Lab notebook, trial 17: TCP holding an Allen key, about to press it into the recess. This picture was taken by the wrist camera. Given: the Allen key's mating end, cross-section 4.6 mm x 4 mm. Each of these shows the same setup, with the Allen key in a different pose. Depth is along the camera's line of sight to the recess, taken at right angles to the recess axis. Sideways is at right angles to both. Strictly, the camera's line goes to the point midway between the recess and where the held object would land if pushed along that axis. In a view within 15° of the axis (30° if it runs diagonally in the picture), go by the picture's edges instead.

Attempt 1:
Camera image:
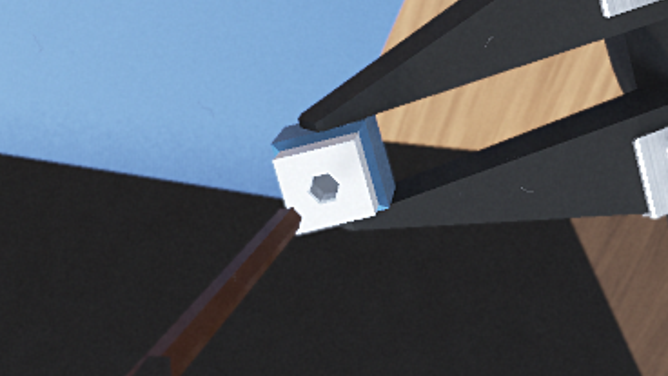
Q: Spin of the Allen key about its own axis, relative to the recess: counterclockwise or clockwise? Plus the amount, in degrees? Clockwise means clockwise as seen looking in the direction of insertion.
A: Clockwise, 2°
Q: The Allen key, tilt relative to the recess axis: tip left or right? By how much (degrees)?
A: Right, 4°
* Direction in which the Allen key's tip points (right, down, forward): [0.12, -0.19, 0.97]

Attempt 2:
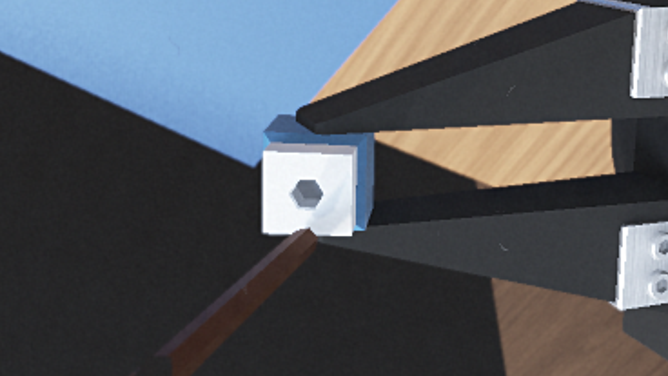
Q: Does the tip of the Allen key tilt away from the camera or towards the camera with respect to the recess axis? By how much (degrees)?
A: 0°
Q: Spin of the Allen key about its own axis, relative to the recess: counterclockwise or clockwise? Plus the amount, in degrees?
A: Counterclockwise, 15°
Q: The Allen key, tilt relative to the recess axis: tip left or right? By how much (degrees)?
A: Right, 7°
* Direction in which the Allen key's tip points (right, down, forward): [0.15, -0.14, 0.98]

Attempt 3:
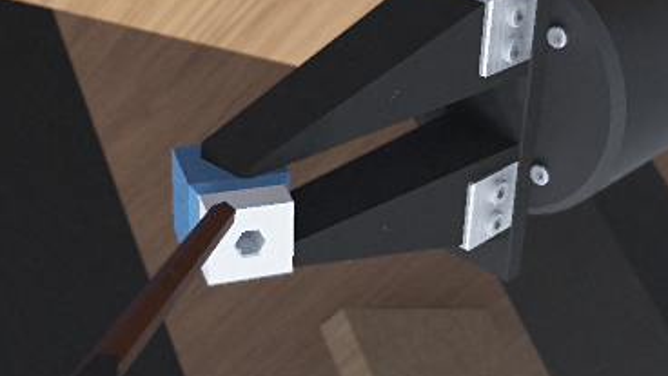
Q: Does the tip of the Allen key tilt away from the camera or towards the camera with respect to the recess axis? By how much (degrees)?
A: Away, 23°
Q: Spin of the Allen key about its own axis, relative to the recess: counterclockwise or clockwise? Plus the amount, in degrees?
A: Counterclockwise, 22°
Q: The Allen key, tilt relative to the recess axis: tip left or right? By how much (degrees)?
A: Right, 19°
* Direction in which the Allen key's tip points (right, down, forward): [0.04, -0.20, 0.98]

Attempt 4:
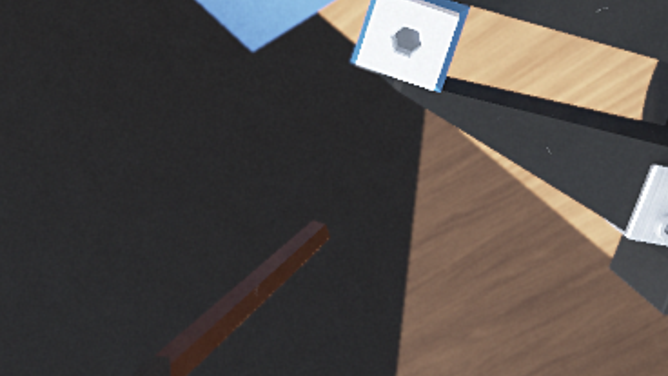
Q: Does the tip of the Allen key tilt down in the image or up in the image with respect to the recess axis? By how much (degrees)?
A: Down, 3°
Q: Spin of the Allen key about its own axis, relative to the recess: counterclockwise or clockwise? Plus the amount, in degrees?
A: Counterclockwise, 7°
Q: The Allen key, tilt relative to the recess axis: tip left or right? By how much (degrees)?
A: Right, 8°
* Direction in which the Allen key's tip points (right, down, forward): [0.19, -0.16, 0.97]

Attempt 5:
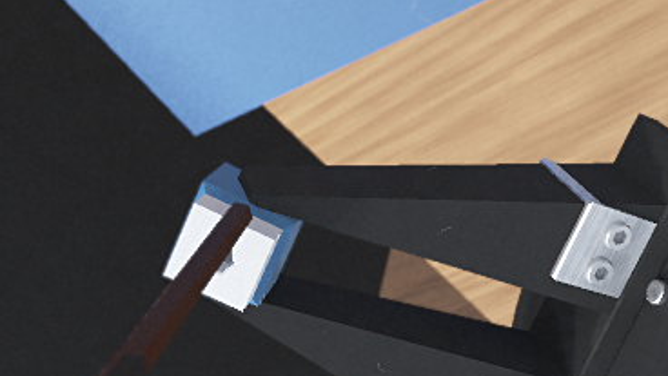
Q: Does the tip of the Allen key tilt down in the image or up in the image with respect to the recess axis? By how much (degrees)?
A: Up, 2°
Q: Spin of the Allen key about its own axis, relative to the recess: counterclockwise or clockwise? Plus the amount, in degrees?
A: Counterclockwise, 10°
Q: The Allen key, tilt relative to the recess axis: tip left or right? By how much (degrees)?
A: Left, 2°
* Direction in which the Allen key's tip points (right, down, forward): [0.04, -0.20, 0.98]

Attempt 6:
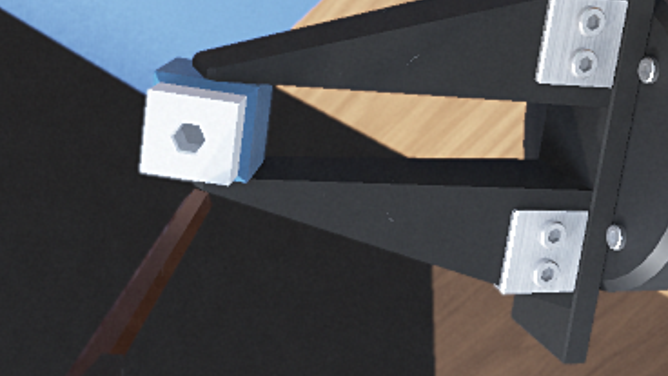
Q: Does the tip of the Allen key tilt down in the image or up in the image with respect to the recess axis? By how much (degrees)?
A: Up, 1°
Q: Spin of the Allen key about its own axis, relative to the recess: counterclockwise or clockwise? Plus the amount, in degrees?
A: Clockwise, 7°
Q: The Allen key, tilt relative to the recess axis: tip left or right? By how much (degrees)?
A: Left, 3°
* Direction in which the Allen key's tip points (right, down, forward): [-0.01, -0.24, 0.97]

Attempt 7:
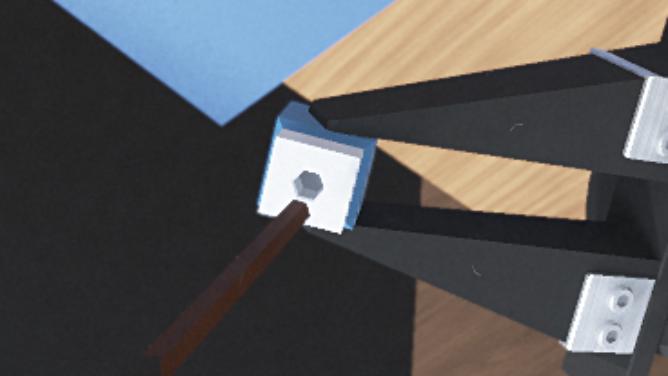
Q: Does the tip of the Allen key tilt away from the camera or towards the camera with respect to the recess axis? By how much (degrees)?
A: Towards, 4°
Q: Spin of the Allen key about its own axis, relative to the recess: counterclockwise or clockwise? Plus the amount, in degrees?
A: Counterclockwise, 1°
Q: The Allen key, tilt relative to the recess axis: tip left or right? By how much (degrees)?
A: Right, 5°
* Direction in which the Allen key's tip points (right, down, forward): [0.15, -0.21, 0.96]

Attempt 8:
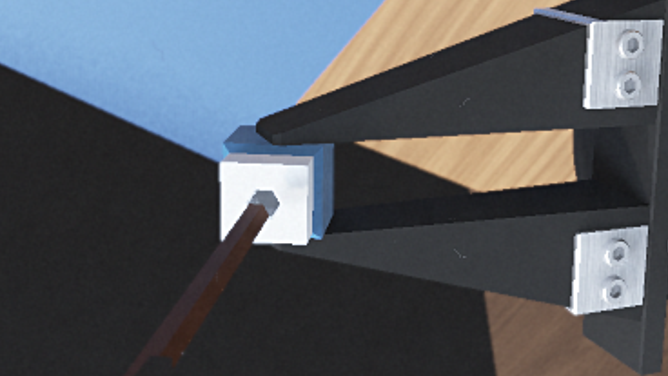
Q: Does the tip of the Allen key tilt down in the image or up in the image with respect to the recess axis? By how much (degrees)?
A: 0°
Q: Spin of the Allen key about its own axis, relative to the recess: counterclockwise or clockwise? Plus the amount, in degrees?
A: 0°
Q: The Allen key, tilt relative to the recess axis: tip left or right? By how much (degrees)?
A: 0°
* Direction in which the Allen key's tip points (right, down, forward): [0.04, -0.20, 0.98]
